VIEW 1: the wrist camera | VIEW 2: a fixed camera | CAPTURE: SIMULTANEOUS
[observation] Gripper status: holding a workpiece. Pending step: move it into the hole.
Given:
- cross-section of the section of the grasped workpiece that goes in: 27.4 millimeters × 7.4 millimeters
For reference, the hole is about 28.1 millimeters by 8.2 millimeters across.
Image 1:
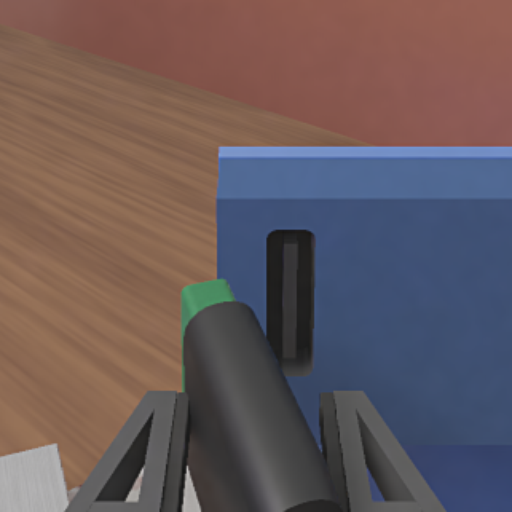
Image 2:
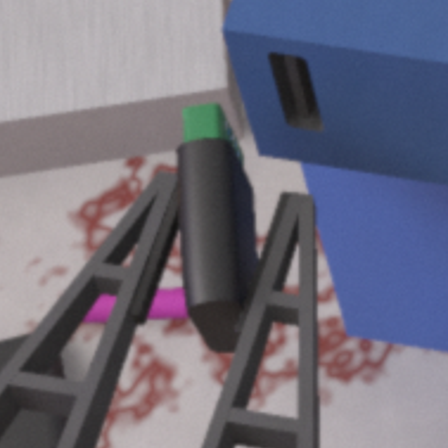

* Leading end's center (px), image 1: [204, 350]
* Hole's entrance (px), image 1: [290, 305]
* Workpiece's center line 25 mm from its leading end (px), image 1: [254, 482]
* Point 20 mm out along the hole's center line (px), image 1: [295, 380]
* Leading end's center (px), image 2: [213, 131]
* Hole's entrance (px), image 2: [296, 92]
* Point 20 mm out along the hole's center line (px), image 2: [267, 178]
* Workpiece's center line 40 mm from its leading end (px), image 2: [224, 323]
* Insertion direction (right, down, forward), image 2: [0.18, -0.77, 0.62]
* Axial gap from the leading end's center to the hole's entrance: 10.9 mm
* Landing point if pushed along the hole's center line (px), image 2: [230, 85]
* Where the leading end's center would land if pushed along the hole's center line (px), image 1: [207, 311]
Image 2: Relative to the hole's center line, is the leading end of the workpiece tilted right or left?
Left
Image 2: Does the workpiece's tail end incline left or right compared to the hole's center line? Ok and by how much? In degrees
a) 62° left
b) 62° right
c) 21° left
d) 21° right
d
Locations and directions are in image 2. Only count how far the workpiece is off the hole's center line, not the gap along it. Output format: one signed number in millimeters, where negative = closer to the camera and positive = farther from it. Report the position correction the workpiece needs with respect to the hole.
-5.6
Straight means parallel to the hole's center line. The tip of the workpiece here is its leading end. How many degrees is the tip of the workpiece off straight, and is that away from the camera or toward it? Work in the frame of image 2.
3°, toward the camera
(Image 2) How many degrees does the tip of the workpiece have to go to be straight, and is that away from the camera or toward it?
3°, away from the camera
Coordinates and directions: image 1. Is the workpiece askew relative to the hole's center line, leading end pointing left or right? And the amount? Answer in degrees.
Left, 19°
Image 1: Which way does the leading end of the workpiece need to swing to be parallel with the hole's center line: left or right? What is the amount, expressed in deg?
Right, 19°
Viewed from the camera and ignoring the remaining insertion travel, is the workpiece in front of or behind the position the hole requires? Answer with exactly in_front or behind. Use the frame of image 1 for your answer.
behind
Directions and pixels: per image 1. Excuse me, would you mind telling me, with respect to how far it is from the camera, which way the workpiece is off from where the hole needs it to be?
Too far from the camera
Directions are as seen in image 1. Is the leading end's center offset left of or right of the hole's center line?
Left
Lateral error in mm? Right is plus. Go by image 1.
-14.0 mm
